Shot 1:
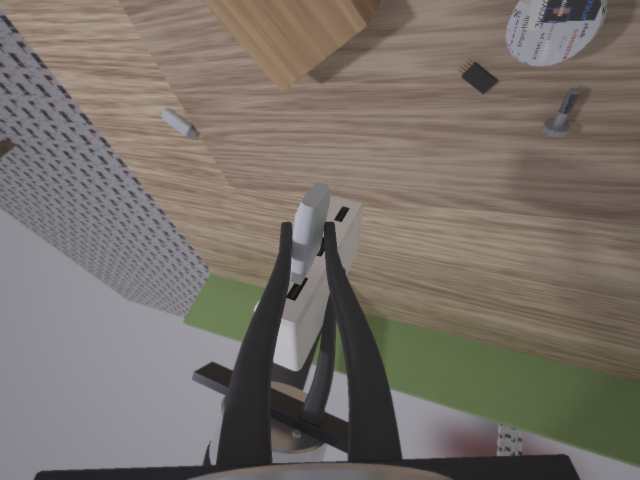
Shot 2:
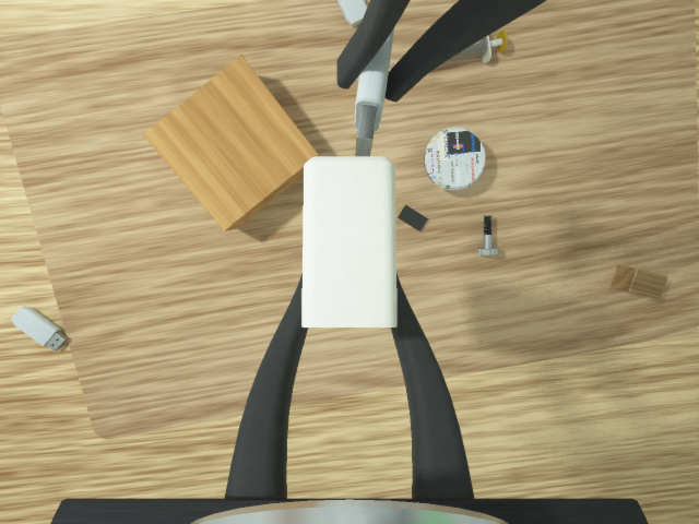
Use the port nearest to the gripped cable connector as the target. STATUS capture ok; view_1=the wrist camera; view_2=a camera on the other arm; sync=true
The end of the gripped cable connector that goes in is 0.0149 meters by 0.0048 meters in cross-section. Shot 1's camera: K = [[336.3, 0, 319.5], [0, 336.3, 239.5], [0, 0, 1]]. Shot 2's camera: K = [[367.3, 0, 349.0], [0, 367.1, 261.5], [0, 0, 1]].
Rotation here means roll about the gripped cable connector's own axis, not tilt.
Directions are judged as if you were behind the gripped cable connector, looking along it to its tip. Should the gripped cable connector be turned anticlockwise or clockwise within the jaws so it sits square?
anticlockwise
